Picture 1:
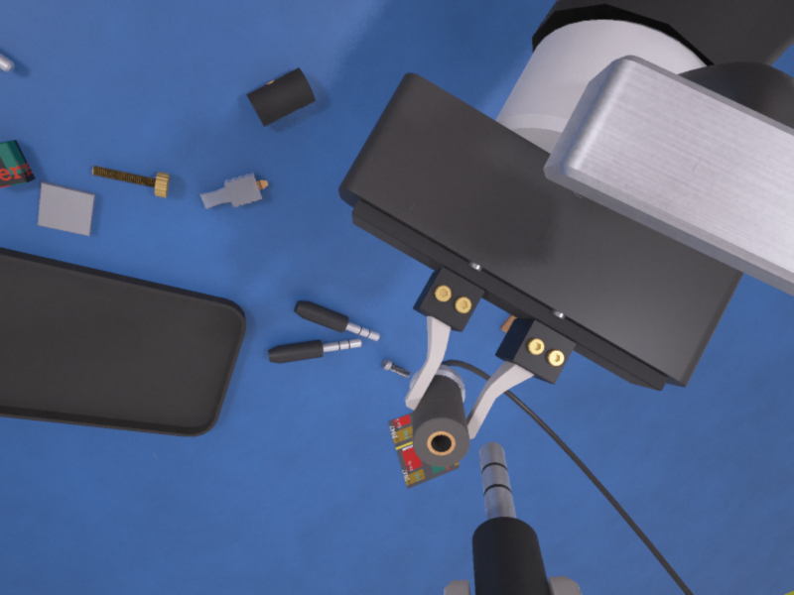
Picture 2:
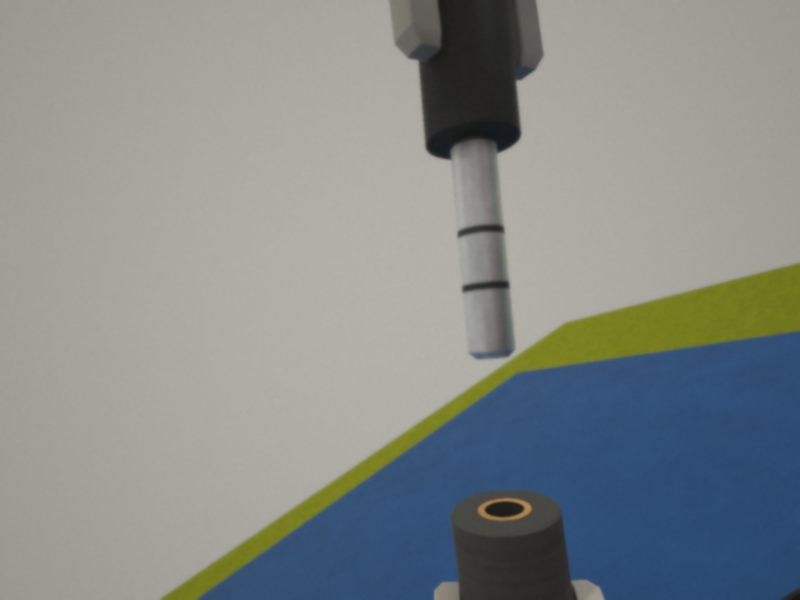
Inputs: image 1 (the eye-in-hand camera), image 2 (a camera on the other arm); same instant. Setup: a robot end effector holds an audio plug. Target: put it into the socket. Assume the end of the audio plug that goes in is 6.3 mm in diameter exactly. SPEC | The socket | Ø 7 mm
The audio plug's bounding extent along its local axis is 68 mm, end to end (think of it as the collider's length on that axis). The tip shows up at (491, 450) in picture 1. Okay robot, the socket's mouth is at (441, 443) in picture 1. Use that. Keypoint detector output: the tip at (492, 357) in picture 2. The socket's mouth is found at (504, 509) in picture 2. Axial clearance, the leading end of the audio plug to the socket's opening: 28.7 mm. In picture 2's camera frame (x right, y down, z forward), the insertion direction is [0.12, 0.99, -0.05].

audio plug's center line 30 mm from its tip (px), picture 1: (504, 542)
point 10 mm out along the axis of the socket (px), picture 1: (442, 462)
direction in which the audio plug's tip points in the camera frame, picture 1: [0.10, -0.32, 0.94]
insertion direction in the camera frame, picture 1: [0.04, -0.31, 0.95]
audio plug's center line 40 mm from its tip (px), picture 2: (466, 73)
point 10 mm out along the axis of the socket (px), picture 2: (496, 452)
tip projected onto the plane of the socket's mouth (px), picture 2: (520, 575)
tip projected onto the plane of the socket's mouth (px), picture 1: (477, 395)
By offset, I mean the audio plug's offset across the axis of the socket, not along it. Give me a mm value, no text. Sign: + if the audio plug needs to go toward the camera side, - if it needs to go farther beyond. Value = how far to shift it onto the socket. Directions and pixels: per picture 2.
-22
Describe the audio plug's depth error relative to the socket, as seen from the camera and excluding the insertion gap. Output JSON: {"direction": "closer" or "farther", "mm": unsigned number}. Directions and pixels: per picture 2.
{"direction": "closer", "mm": 22}
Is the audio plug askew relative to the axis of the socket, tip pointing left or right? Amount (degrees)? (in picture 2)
left, 2°
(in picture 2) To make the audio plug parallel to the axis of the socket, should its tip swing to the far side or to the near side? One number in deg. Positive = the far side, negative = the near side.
3
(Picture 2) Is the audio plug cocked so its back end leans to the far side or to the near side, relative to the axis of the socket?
far side
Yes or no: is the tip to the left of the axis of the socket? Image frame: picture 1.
no
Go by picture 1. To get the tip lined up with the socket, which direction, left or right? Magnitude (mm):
left, 14 mm
